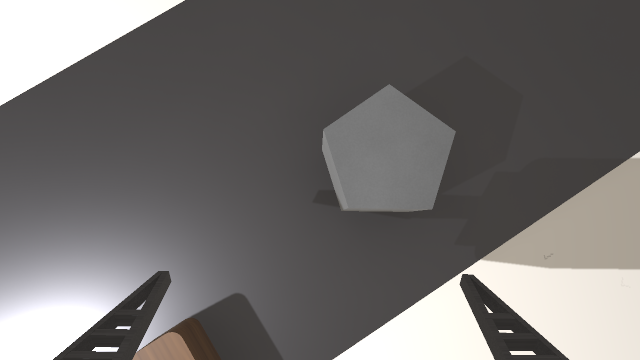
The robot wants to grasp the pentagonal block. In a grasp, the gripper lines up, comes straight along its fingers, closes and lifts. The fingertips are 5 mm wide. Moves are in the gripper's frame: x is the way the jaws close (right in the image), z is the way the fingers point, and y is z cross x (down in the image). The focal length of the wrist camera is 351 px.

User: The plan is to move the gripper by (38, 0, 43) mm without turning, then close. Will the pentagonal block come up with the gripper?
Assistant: No.

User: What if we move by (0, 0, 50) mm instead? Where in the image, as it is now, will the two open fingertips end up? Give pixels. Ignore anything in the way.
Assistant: (208, 202) and (424, 205)

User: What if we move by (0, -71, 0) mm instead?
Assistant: (120, 74) and (515, 80)
